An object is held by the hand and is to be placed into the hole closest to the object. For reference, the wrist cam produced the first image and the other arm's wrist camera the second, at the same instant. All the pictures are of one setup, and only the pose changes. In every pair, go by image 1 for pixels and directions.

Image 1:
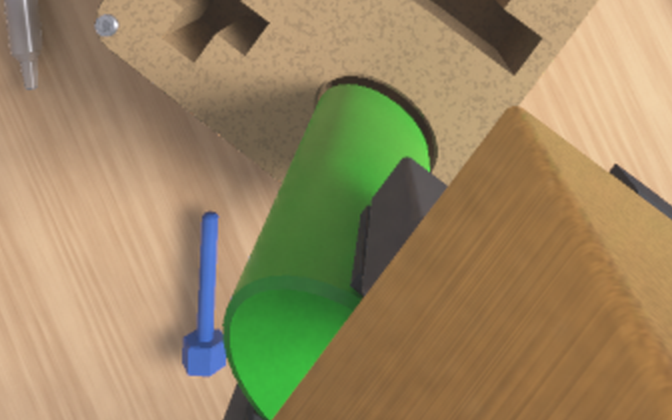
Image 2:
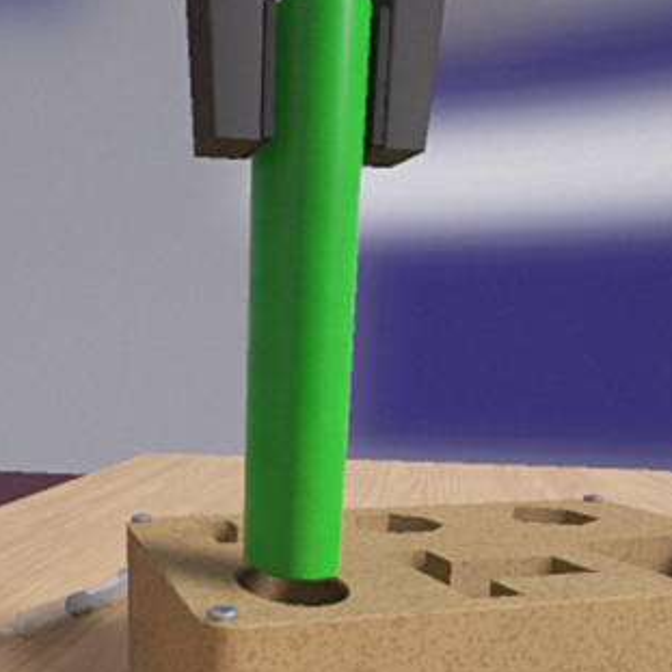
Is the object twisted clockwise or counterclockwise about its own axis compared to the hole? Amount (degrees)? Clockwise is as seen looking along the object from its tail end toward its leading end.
0 degrees
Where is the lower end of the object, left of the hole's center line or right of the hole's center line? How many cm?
0.06 cm left
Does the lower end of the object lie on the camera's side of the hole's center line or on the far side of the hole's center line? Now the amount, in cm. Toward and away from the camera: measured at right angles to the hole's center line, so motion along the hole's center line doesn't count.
0.03 cm to the camera's side
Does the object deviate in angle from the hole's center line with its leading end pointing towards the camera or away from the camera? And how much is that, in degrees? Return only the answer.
0 degrees
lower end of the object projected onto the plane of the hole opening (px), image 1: (373, 128)

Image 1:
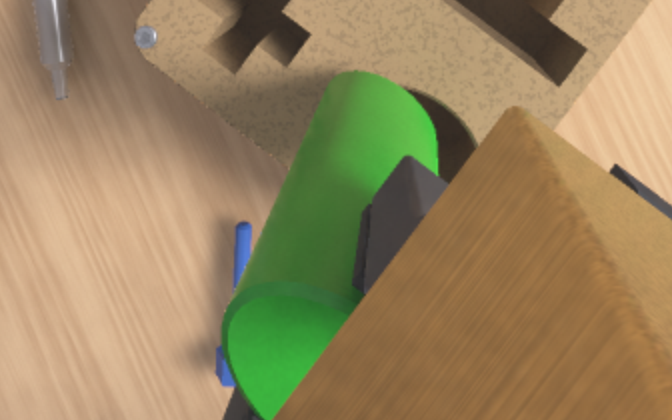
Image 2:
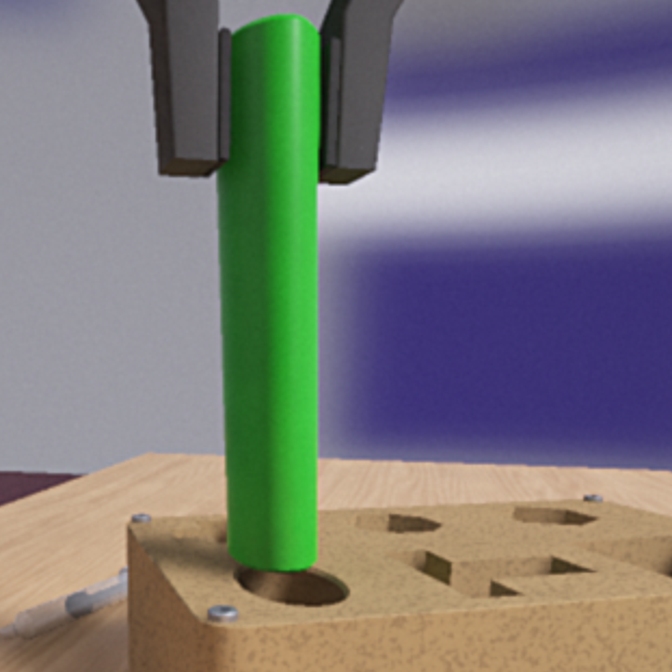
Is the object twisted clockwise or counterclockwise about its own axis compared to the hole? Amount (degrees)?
0 degrees
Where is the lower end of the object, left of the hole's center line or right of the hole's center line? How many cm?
1.01 cm left
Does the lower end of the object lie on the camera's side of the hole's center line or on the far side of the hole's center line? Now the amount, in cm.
0.73 cm to the camera's side
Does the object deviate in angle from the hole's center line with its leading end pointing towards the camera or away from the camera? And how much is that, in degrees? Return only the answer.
2 degrees towards
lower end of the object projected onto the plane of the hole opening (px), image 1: (381, 114)

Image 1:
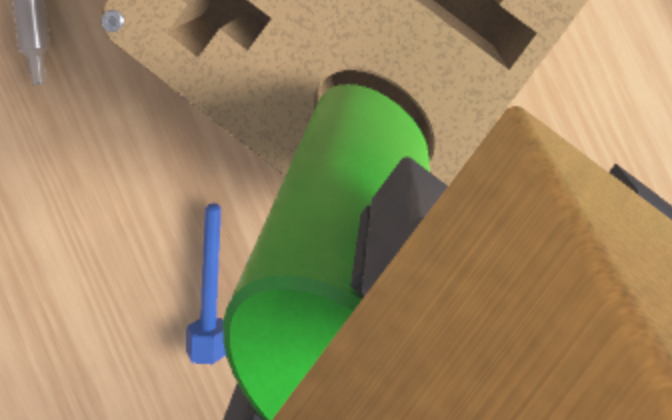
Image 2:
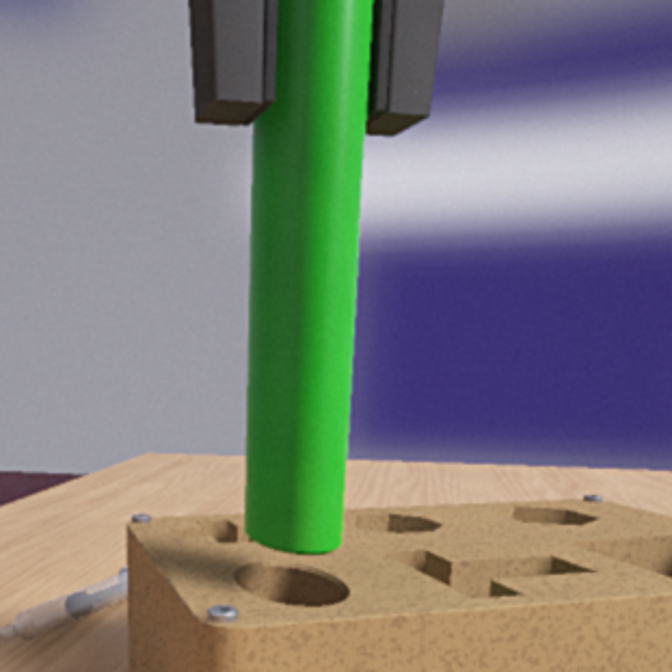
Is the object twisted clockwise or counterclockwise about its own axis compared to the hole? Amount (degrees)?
0 degrees
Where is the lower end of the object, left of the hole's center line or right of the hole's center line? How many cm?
0.00 cm
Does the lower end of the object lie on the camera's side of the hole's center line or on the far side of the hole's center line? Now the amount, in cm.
0.00 cm
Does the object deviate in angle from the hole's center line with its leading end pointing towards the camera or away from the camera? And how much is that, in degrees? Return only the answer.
0 degrees
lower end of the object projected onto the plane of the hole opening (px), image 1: (374, 122)

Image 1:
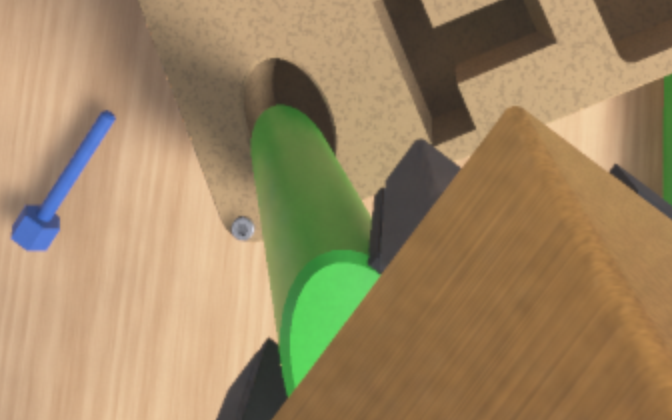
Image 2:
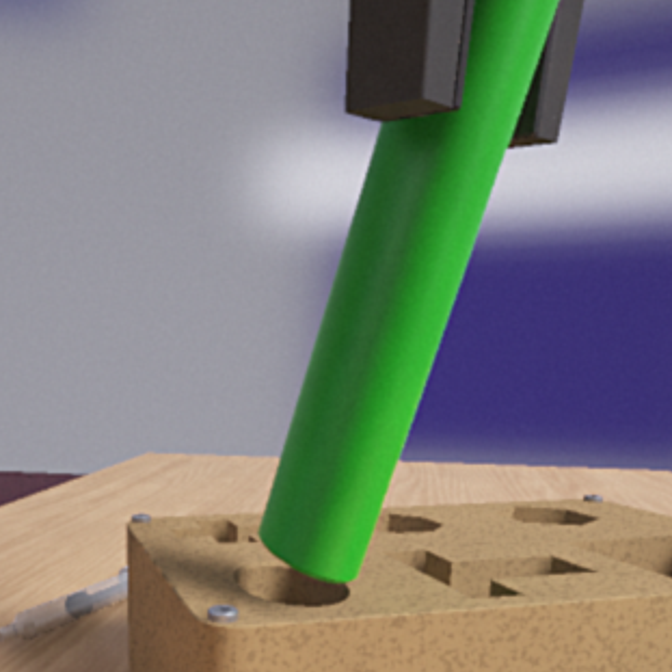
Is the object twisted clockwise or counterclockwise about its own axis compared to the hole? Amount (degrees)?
0 degrees
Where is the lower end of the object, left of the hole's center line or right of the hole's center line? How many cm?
0.34 cm right
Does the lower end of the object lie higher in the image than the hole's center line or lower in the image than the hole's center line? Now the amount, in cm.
0.97 cm lower
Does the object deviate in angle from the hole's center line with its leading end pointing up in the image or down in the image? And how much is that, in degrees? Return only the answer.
0 degrees
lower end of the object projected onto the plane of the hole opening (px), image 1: (299, 157)

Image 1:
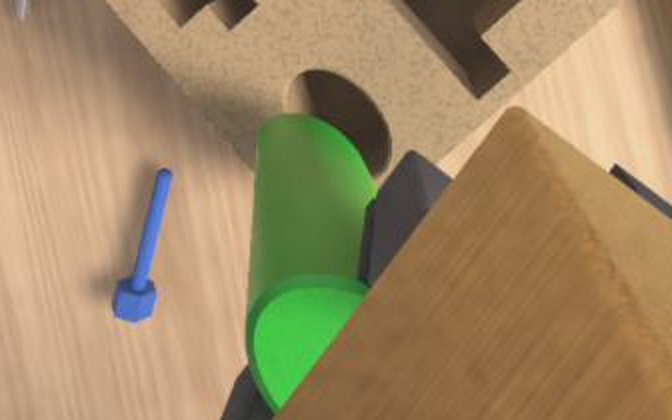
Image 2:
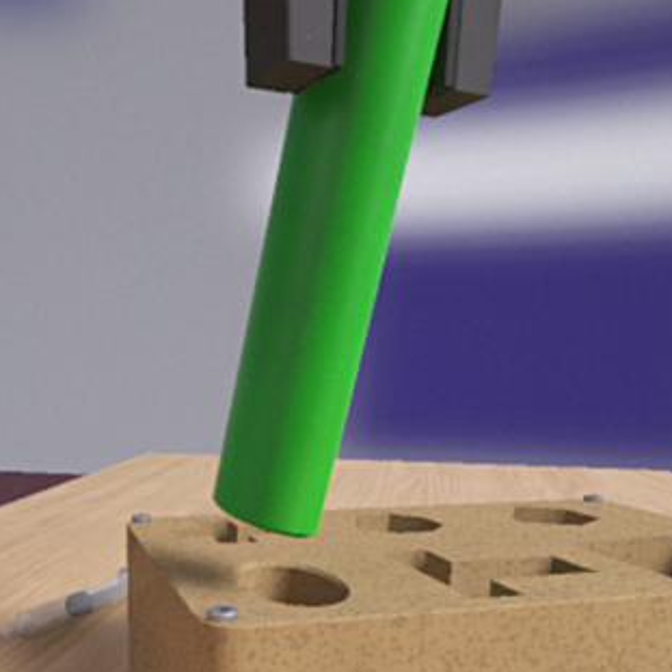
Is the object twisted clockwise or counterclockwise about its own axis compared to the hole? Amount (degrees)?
11 degrees counterclockwise
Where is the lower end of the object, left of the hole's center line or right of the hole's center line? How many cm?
0.32 cm left
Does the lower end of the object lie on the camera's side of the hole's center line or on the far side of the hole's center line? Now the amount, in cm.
0.68 cm to the far side
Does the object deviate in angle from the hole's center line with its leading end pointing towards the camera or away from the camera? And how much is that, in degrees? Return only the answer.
7 degrees away
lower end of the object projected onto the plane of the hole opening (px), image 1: (319, 143)

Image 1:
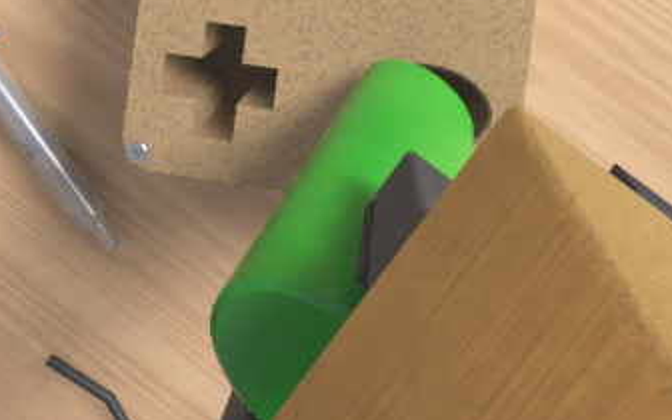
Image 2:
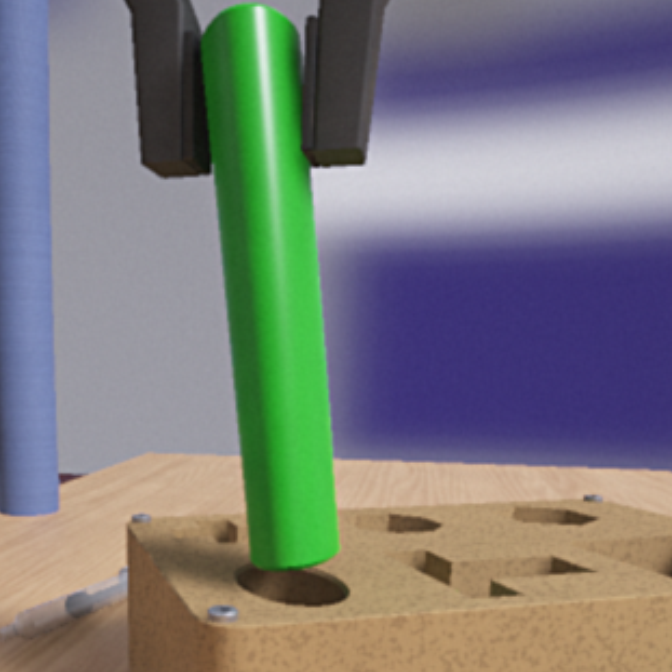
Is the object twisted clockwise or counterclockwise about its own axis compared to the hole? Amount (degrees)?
30 degrees clockwise
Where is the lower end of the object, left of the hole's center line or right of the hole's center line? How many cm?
0.13 cm left
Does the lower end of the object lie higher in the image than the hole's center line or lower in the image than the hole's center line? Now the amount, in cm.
0.21 cm higher
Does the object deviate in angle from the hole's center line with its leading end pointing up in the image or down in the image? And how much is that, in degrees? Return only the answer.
4 degrees up
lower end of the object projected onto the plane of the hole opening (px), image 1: (417, 101)
